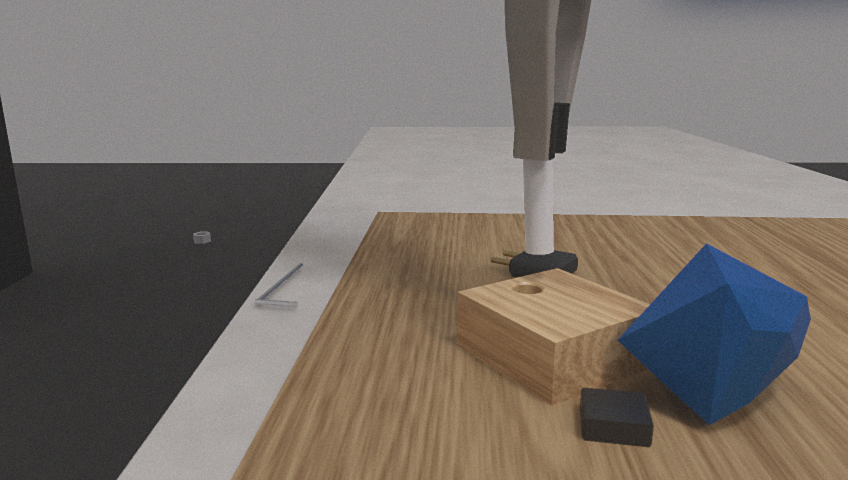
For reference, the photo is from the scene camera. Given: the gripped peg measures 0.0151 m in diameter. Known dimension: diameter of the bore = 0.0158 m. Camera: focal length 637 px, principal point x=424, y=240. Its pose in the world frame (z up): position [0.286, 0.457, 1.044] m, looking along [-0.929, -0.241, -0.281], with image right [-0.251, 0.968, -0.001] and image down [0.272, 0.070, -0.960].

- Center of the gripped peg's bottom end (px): x=539, y=250
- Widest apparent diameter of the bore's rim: 30 px
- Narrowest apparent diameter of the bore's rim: 10 px
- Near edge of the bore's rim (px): x=527, y=293
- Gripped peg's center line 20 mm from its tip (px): x=538, y=214
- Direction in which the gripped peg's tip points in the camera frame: [0.07, 0.97, 0.24]
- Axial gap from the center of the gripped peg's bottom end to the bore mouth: 16.0 mm
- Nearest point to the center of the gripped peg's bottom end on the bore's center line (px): x=528, y=259
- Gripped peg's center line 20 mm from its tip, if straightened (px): x=541, y=215
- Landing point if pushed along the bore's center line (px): x=538, y=278

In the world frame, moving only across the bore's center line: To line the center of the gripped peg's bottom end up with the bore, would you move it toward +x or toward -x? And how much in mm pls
15.9 mm +x

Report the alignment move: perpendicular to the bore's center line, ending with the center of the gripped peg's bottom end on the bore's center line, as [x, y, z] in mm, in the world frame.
[15.9, -4.3, 0.0]

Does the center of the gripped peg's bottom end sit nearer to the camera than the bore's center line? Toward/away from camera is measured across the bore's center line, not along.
No

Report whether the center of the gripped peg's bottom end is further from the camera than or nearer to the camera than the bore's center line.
Further

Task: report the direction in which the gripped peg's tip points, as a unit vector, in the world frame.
[0.02, 0.08, -1.00]

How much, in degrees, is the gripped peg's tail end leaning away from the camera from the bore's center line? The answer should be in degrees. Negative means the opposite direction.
2

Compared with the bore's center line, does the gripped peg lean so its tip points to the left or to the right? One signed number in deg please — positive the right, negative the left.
4

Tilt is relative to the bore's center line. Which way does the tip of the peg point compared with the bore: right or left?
Right

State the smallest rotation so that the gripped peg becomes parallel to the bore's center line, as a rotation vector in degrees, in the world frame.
[-4, 1, 0]
